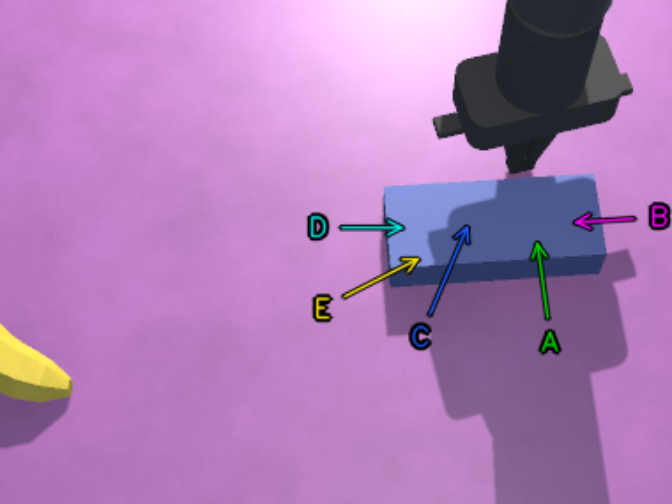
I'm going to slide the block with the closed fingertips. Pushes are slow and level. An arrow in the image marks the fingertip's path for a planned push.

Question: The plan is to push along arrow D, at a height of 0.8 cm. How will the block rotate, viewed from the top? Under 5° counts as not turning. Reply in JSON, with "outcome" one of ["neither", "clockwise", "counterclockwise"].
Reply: {"outcome": "neither"}
